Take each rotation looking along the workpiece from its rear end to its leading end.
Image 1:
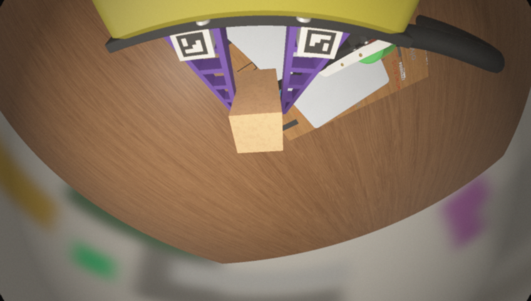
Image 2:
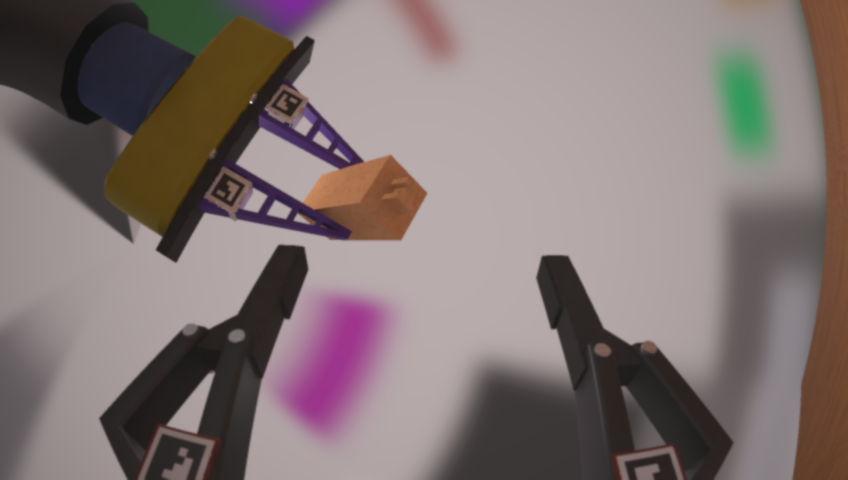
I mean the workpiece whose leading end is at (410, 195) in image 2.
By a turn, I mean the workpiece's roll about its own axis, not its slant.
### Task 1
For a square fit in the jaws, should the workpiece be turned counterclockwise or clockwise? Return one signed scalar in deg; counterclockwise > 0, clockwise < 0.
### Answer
-4

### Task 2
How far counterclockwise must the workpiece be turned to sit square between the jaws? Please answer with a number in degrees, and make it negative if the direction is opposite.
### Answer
-4
